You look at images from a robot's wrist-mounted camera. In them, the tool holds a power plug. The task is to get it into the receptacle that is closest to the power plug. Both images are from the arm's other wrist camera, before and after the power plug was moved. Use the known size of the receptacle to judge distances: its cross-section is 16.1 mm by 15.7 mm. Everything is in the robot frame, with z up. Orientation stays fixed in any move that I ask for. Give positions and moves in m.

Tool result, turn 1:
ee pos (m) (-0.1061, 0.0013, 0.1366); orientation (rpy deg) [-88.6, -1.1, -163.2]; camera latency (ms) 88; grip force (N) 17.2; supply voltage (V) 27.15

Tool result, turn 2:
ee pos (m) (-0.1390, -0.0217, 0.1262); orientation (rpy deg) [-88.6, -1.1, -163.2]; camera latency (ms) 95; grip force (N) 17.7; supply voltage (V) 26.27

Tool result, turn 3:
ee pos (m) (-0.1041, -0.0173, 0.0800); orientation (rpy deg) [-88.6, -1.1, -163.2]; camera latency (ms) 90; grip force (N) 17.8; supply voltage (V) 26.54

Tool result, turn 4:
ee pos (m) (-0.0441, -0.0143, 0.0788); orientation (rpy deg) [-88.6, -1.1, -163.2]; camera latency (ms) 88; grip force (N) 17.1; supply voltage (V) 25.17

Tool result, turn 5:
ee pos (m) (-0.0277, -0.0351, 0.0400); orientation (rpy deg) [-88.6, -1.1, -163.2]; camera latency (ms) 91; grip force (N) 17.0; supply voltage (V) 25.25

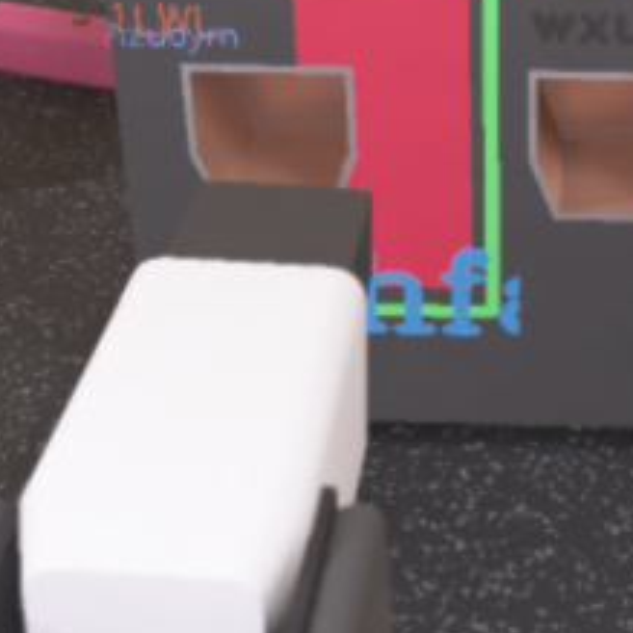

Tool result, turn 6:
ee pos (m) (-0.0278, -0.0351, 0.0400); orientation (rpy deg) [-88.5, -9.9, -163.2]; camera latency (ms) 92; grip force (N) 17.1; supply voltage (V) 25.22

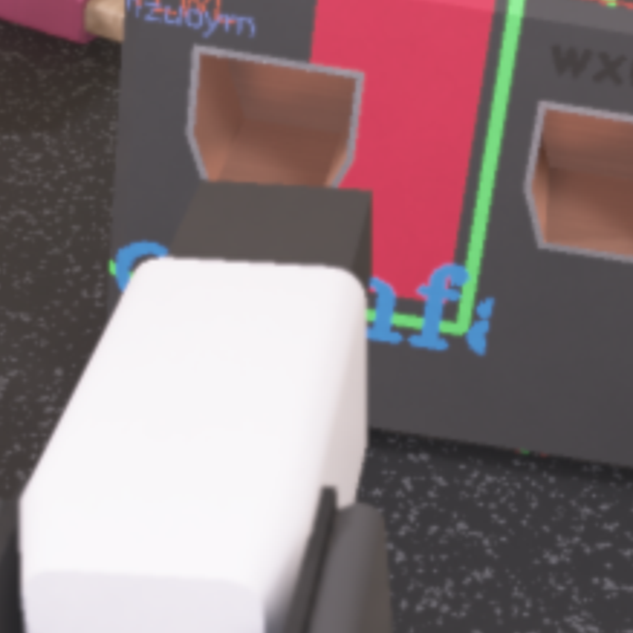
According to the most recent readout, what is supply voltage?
25.22 V
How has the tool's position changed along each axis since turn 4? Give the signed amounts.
(0.0163, -0.0208, -0.0388)
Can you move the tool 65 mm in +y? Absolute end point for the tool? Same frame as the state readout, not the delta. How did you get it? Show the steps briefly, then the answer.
Now at (-0.0278, -0.0351, 0.0400)
Move by (0.0000, 0.0650, 0.0000)
x: -0.0278 + 0.0000 = -0.0278
y: -0.0351 + 0.0650 = 0.0299
z: 0.0400 + 0.0000 = 0.0400
Answer: (-0.0278, 0.0299, 0.0400)
